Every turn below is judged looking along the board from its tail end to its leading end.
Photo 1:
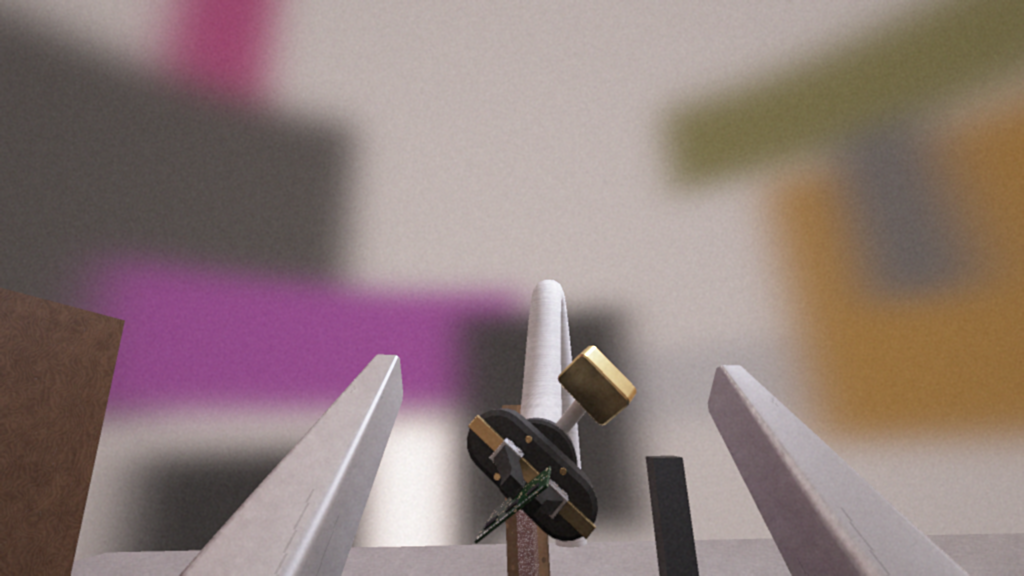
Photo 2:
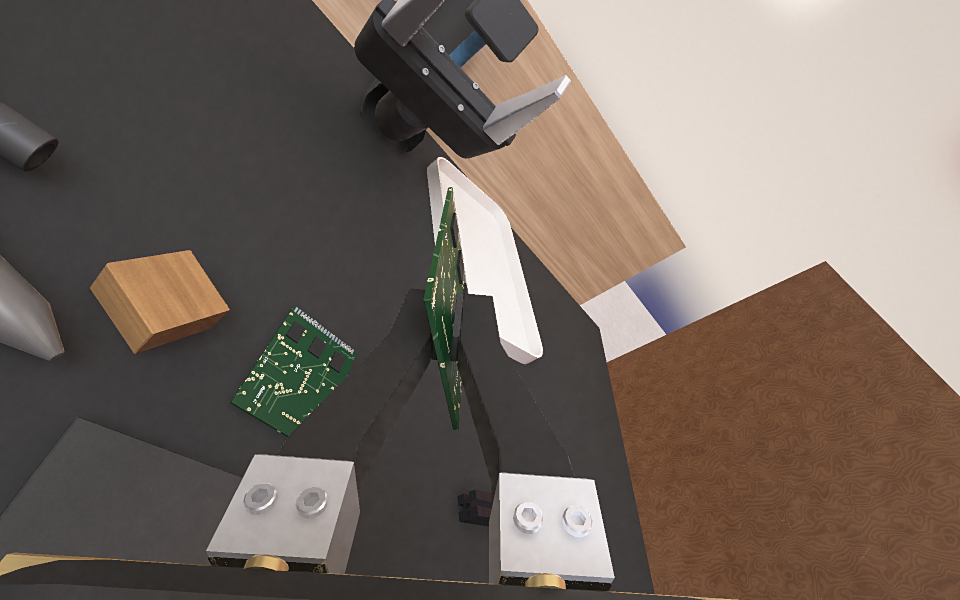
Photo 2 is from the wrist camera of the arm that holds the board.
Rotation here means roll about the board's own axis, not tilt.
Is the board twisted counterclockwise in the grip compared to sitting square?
yes

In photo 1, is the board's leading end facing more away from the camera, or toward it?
toward
